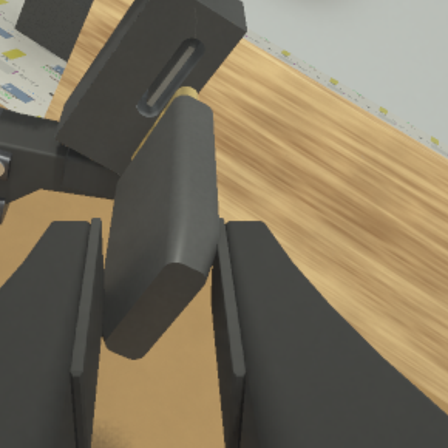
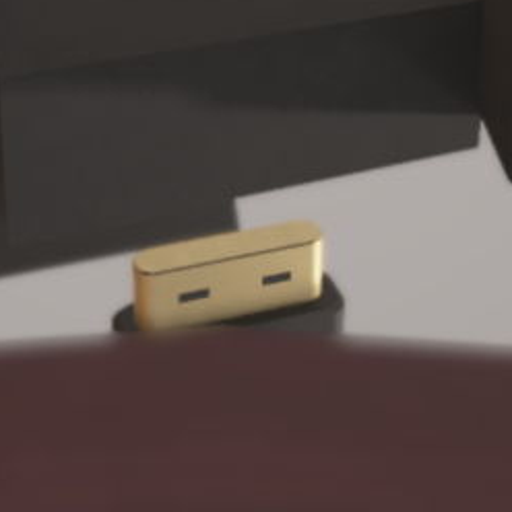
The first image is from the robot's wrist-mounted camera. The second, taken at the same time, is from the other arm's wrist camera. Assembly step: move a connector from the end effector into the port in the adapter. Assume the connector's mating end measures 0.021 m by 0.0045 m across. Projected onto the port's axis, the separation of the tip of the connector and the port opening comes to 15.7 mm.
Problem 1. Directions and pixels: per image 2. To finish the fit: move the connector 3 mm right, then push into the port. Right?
No. Roll the connector 3° clockwise, as seen from its back end. Then make that move, and slide it straight in.
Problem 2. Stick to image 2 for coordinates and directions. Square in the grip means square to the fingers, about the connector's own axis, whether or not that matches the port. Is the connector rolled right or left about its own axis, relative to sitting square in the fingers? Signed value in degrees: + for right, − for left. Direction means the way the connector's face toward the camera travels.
30
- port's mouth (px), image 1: (170, 79)
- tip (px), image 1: (164, 128)
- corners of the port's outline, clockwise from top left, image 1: (188, 34), (209, 47), (153, 120), (132, 109)
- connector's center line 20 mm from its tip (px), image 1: (160, 188)
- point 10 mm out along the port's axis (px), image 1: (168, 102)
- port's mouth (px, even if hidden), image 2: (255, 115)
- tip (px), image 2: (229, 245)
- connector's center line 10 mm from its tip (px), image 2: (229, 321)
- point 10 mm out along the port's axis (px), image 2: (254, 199)
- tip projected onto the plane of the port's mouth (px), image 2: (230, 115)
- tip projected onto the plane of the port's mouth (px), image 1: (167, 89)
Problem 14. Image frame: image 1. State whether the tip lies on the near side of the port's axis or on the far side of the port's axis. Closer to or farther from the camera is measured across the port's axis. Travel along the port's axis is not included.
far side
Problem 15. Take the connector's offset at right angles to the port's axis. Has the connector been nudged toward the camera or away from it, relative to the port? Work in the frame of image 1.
Away from it
